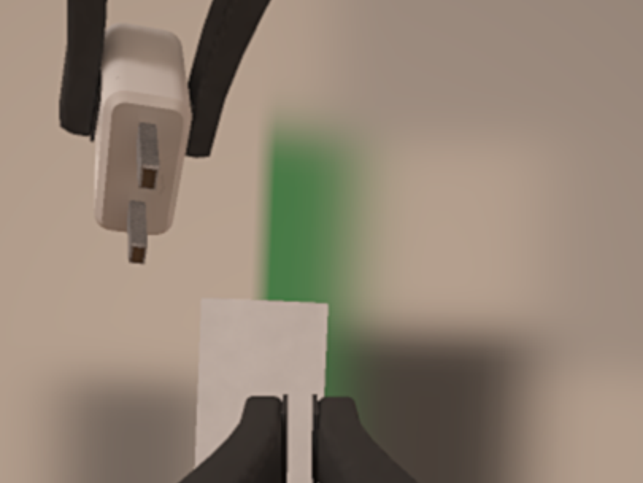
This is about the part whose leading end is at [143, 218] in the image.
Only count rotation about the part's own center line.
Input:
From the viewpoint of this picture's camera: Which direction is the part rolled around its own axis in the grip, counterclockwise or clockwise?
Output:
Counterclockwise
